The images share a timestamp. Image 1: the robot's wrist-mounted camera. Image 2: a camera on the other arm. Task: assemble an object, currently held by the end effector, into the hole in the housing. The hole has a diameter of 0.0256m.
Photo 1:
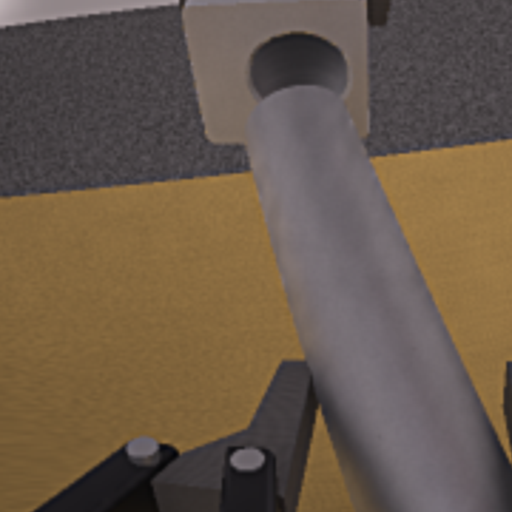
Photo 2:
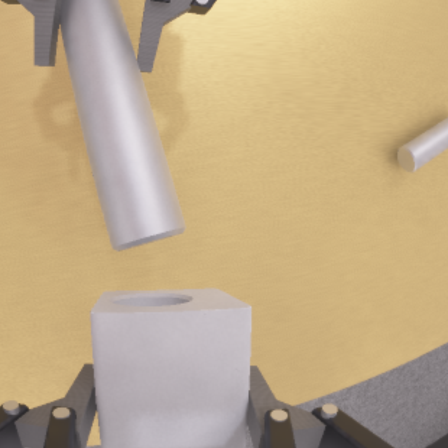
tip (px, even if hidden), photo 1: (295, 124)
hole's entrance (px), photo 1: (299, 77)
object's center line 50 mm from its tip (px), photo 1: (357, 296)
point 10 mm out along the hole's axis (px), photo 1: (297, 101)
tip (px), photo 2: (150, 242)
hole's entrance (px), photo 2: (151, 298)
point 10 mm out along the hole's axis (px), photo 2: (150, 268)
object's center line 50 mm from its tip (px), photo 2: (113, 105)
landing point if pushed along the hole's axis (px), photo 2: (151, 298)
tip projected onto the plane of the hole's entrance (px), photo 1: (299, 77)

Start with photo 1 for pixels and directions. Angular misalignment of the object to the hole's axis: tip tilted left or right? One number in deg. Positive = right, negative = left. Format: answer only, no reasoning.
-15

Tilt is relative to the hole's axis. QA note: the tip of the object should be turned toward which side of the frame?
Right

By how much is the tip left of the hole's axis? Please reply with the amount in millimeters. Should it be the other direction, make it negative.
0.0

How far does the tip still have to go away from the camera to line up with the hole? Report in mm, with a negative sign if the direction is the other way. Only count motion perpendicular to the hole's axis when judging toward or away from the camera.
0.0
